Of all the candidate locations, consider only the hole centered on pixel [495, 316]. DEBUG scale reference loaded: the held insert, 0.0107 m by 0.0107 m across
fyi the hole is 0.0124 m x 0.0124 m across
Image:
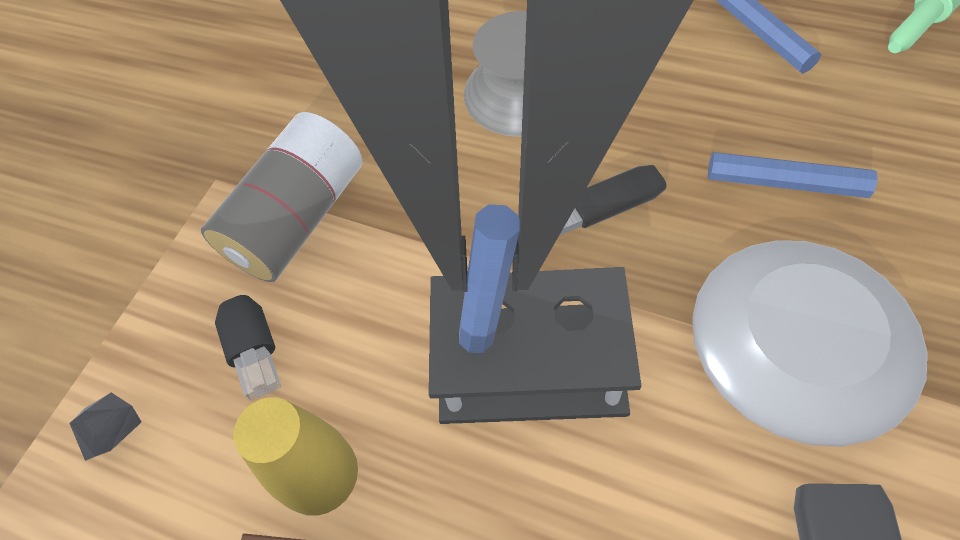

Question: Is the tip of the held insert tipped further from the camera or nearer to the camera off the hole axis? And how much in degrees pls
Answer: Nearer, 3°

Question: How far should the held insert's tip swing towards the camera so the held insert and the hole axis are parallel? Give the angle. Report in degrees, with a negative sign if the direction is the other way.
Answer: -3

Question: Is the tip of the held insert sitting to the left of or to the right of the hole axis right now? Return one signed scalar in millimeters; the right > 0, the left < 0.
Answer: -7.1

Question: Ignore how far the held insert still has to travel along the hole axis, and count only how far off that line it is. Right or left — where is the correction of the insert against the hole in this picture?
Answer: Right

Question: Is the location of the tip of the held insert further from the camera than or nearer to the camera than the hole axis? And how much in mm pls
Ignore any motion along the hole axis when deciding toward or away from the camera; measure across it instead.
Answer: Nearer, 6.9 mm
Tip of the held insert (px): (475, 337)
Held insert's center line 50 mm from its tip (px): (492, 248)
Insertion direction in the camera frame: [0.06, 0.49, 0.87]
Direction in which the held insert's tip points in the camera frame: [-0.09, 0.54, 0.83]
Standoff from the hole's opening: 1.1 mm
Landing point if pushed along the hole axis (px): (476, 339)
